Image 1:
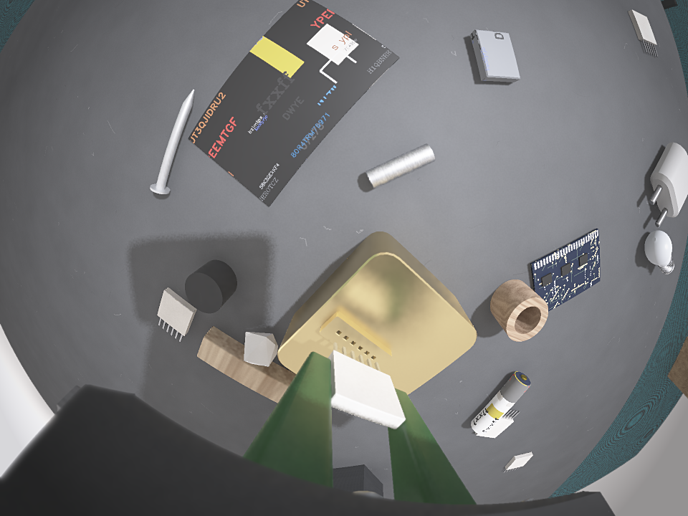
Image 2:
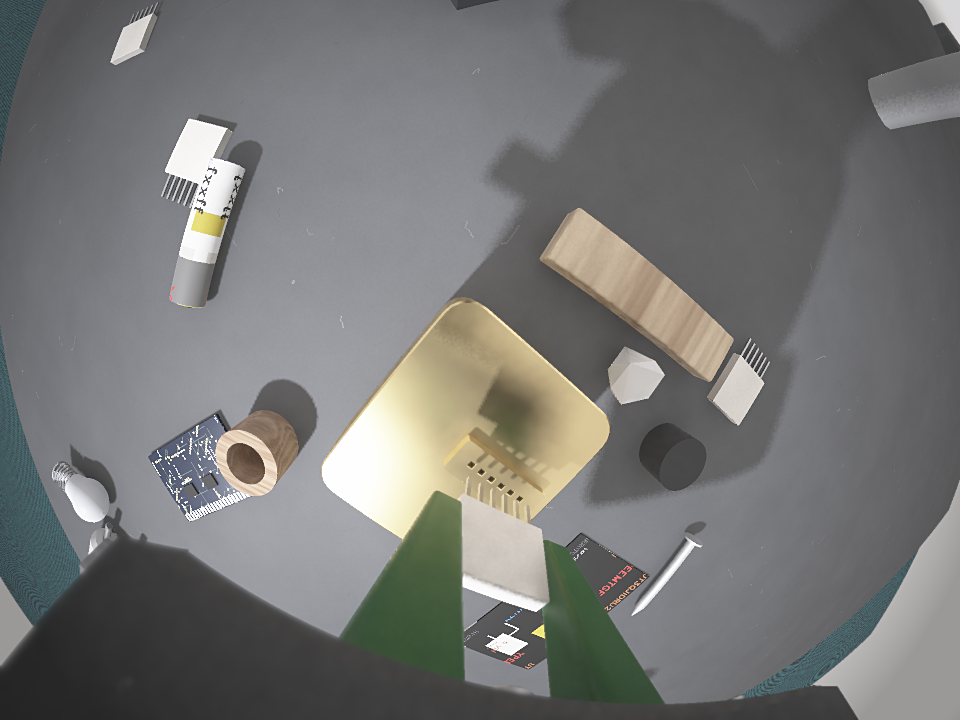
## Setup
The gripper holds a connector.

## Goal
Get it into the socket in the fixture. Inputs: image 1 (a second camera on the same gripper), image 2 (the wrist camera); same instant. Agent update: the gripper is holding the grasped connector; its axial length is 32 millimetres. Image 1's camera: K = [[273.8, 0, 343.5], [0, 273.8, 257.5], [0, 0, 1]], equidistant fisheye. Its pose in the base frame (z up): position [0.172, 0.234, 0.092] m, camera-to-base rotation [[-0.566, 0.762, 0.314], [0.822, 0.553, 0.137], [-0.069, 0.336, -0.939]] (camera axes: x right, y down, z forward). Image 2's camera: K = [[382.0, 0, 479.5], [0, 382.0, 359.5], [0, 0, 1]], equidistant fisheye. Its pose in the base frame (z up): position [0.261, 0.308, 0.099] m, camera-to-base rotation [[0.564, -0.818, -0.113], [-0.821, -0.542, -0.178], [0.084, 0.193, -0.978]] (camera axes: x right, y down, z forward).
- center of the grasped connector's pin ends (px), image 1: (356, 354)
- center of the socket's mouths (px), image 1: (356, 346)
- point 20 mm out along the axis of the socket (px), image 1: (354, 384)
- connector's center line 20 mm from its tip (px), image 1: (362, 387)
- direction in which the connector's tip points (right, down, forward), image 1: [-0.06, -0.19, 0.98]
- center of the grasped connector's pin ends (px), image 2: (498, 492)
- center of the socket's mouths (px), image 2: (496, 483)
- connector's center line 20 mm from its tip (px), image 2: (498, 550)
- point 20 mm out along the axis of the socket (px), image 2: (507, 526)
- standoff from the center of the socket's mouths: 0.005 m
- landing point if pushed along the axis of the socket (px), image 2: (496, 483)
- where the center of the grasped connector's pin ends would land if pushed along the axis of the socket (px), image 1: (356, 345)

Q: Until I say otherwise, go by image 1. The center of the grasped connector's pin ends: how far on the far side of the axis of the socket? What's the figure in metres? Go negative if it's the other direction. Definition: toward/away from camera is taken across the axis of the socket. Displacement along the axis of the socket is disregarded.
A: 0.000

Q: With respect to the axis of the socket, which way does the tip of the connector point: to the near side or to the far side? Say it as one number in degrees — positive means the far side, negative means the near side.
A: 9

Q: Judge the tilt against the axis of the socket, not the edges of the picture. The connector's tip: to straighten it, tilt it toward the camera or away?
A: Toward, by 9°.

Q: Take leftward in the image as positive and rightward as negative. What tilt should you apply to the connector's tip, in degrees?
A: -7°

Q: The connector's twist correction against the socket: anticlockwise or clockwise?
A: The twist correction is clockwise.

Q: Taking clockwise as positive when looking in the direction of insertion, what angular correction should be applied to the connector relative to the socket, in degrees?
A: 10°
